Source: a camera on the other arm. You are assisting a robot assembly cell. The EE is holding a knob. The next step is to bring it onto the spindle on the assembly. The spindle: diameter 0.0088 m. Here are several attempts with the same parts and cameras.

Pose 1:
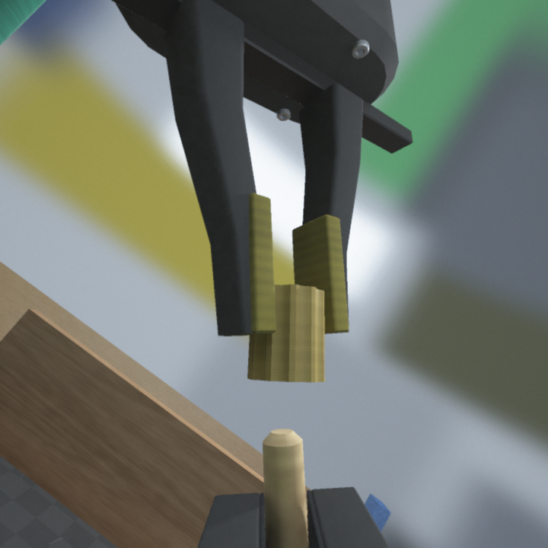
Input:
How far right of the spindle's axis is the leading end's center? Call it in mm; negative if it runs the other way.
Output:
1.4
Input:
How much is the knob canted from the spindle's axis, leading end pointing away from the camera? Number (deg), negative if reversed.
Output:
-3
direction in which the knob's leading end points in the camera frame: [-0.03, 0.97, -0.26]

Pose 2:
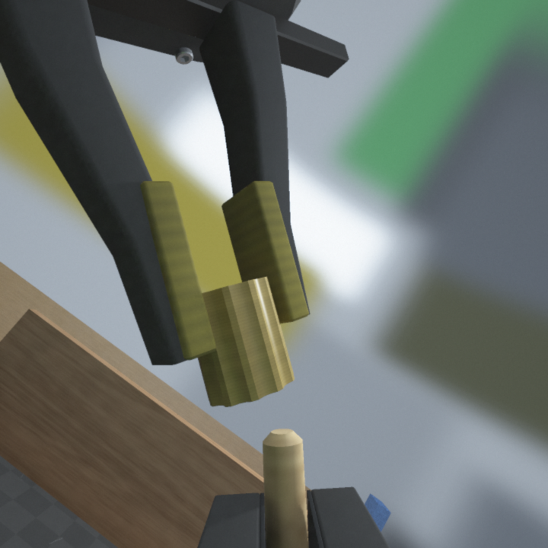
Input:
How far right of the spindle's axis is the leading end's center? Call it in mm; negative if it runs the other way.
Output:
-5.9
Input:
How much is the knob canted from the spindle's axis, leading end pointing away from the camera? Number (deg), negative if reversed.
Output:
9
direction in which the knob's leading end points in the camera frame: [0.27, 0.96, -0.04]

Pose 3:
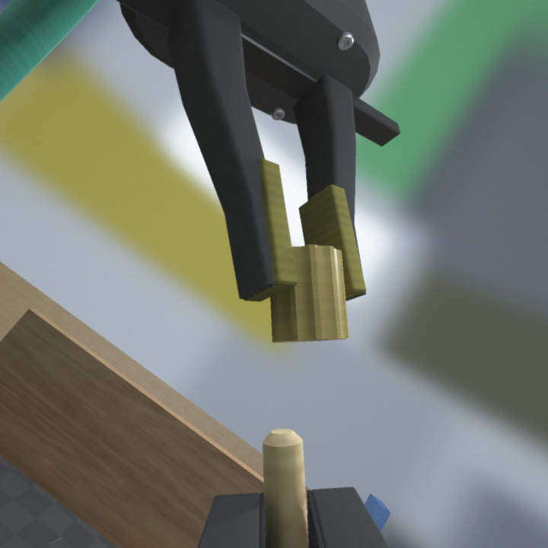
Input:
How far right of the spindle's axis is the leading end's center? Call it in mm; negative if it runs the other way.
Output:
7.5
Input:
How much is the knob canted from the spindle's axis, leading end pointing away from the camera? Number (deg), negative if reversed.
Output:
0
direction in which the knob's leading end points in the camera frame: [0.05, 0.98, -0.22]

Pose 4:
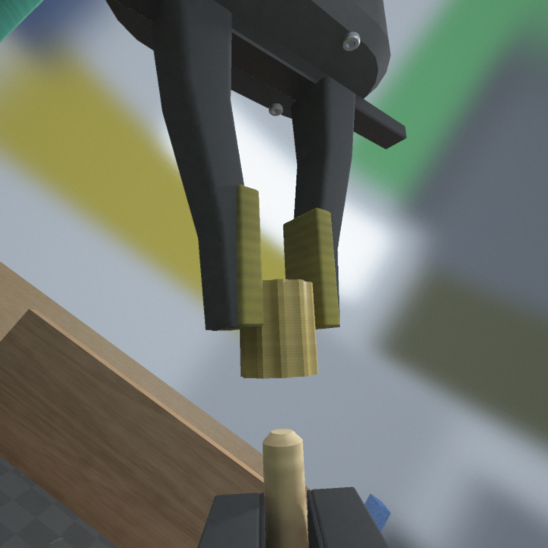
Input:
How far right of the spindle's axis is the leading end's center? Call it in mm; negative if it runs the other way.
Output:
0.0
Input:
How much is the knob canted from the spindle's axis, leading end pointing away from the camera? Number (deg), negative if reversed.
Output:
0
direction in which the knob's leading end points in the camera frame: [0.04, 0.98, -0.21]

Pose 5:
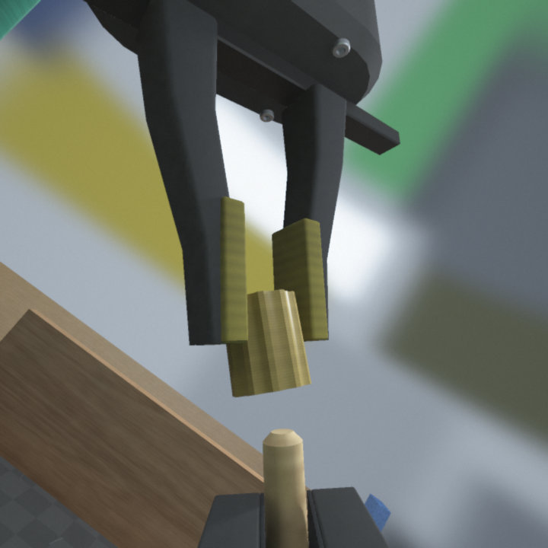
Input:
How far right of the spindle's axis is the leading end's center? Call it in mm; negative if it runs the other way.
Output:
-1.7
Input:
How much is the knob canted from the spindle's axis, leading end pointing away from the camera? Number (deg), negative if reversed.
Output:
-4
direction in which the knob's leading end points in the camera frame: [0.16, 0.95, -0.27]

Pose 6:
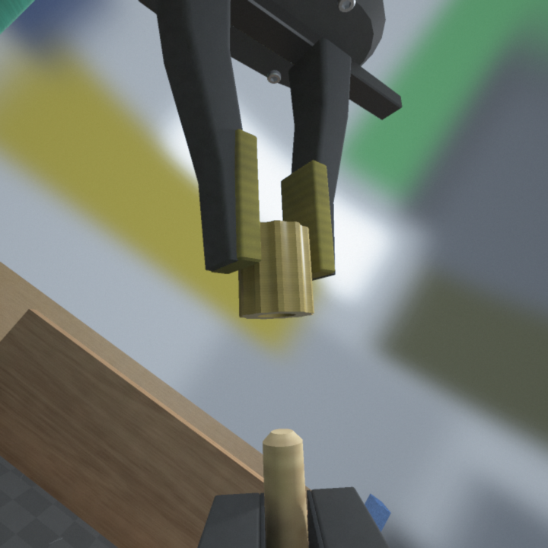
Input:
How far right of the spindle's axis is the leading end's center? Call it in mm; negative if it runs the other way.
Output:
0.0
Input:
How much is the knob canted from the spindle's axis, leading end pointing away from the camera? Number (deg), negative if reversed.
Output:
0
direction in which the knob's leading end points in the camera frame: [0.04, 0.98, -0.21]

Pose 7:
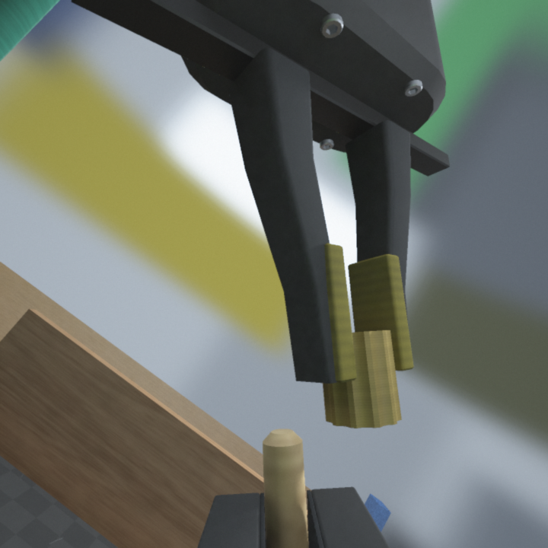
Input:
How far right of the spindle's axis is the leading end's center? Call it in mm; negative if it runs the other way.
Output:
18.7
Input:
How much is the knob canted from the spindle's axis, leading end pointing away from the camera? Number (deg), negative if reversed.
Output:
1
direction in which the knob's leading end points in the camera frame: [0.06, 0.98, -0.19]

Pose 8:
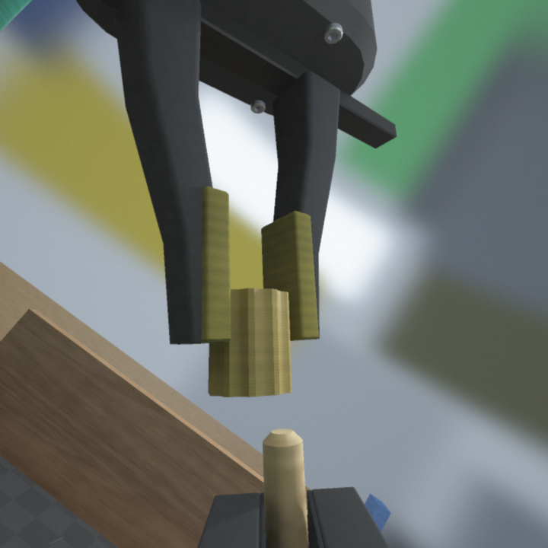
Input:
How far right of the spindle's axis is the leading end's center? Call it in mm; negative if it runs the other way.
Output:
-6.5
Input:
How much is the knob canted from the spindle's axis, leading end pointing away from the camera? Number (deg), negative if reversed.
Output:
-1
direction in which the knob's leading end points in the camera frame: [0.03, 0.97, -0.24]
